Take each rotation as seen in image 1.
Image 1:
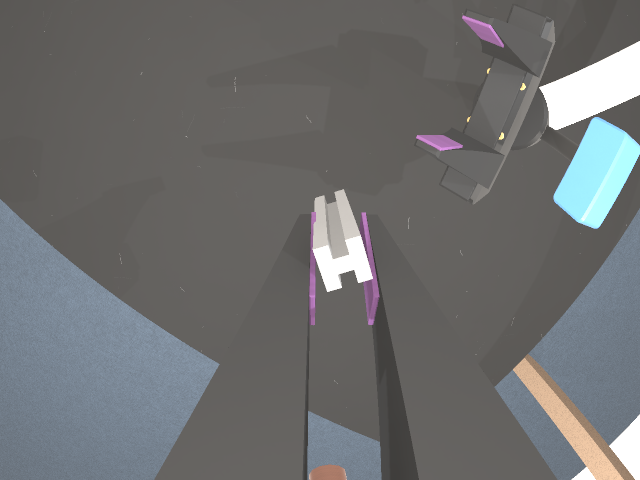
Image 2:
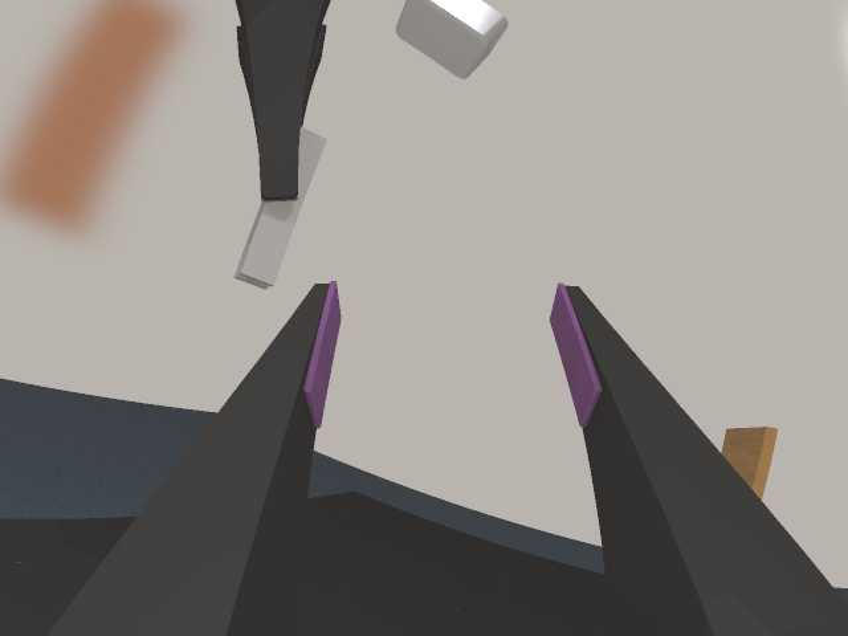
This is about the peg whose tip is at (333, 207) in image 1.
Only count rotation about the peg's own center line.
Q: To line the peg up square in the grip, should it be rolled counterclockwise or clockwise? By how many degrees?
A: Clockwise, 18 deg
